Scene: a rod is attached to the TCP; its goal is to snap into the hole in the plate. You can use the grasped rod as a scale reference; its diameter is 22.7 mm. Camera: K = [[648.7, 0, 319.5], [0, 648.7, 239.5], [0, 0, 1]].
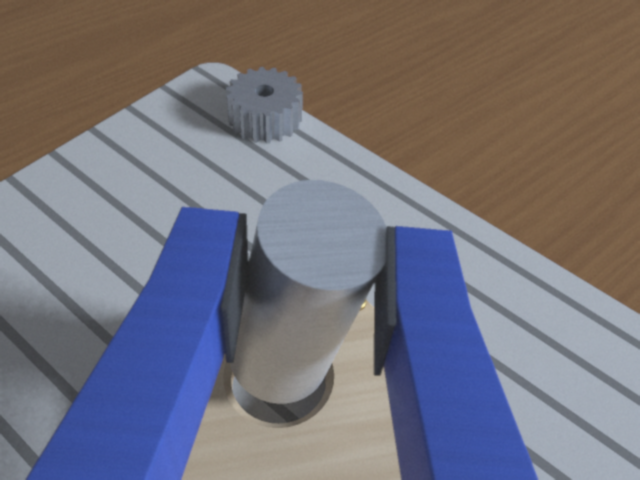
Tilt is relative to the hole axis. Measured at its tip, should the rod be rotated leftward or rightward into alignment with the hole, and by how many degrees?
Rightward, 9°
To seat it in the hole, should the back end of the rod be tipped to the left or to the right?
left
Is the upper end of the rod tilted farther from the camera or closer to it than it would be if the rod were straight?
closer
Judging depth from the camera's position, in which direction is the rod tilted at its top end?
Toward the camera's position
